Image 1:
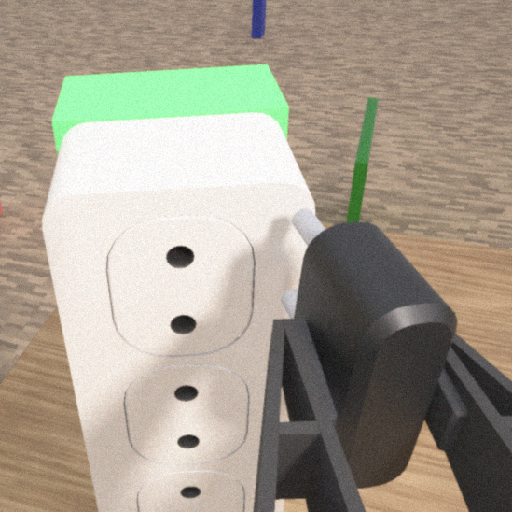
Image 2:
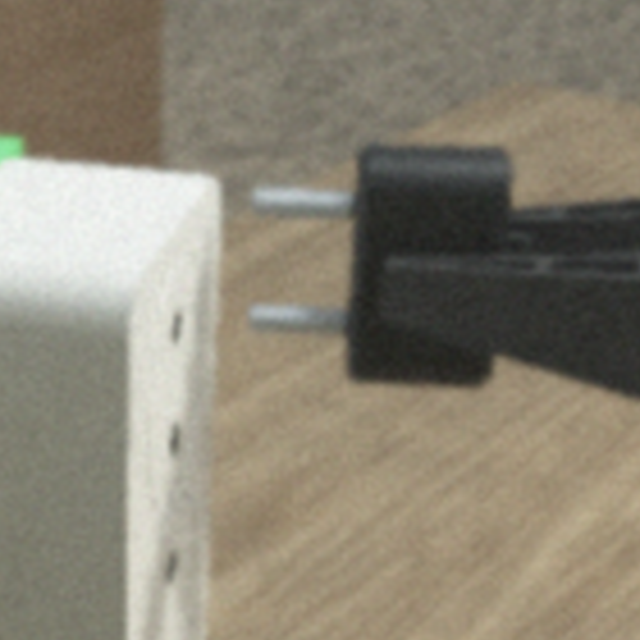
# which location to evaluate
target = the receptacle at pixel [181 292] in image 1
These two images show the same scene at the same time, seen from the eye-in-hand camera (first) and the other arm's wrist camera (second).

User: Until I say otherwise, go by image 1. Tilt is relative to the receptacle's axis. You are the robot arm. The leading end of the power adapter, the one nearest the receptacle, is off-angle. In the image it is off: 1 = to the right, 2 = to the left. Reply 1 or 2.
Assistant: 2
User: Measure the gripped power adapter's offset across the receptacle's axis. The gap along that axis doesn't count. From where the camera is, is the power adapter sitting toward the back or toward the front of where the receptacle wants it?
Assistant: front
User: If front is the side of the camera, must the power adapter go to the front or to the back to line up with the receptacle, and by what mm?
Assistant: To the back, 8.2 mm.
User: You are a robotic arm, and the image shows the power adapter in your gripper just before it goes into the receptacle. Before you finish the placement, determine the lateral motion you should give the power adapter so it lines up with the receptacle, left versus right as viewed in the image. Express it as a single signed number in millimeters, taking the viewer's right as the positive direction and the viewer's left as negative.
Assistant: -24.5 mm
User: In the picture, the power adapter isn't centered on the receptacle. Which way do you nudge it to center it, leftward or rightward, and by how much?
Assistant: Leftward, 24.5 mm
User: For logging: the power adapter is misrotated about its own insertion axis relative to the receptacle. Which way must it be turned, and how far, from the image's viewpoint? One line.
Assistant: counterclockwise 2.9 degrees
